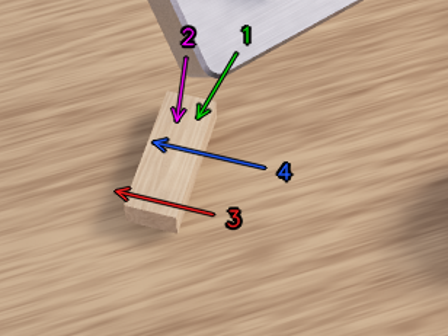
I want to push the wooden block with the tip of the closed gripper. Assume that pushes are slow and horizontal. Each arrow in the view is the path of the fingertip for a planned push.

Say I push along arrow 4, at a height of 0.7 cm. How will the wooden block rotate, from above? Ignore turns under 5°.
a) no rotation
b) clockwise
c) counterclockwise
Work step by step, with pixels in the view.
The push goes from (264, 167) to (154, 142).
In the view, it goes mostly left.
The center of mass is at (172, 160).
The push's line passes above the center of mass.
Pushing left, above the center of mass, turns it counterclockwise.
Answer: c
